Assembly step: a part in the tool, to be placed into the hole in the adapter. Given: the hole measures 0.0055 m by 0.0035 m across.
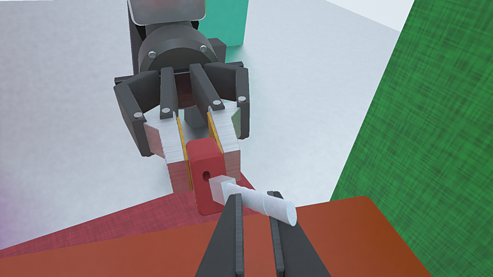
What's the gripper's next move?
Swing the part's back end 18 degrees to the left and 11 degrees further from the camera, pivoting on its leading end. Shift the part 1.2 mm to the left. Then push it straight in.
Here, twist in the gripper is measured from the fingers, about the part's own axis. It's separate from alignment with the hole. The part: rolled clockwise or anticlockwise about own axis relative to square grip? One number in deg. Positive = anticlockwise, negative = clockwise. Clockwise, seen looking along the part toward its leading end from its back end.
8
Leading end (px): [213, 186]
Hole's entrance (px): [206, 176]
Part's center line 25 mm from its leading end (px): [240, 195]
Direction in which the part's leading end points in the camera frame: [-0.48, 0.00, 0.88]
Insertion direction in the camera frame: [-0.26, -0.29, 0.92]
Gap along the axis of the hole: 10.5 mm
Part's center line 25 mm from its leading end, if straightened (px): [224, 216]
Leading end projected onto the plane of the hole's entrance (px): [209, 176]
